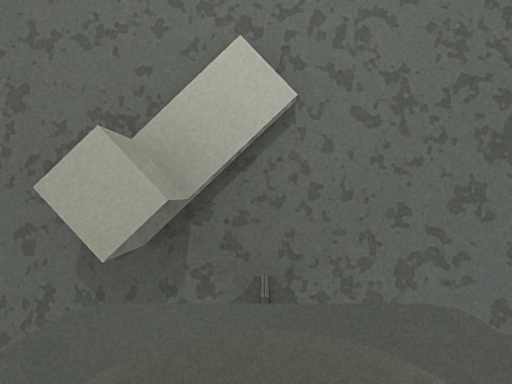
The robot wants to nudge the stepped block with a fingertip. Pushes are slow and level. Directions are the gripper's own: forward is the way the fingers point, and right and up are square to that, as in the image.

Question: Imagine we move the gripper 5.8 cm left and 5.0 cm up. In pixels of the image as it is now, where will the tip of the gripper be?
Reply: [152, 192]

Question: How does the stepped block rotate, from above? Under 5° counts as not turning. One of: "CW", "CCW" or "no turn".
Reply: CW
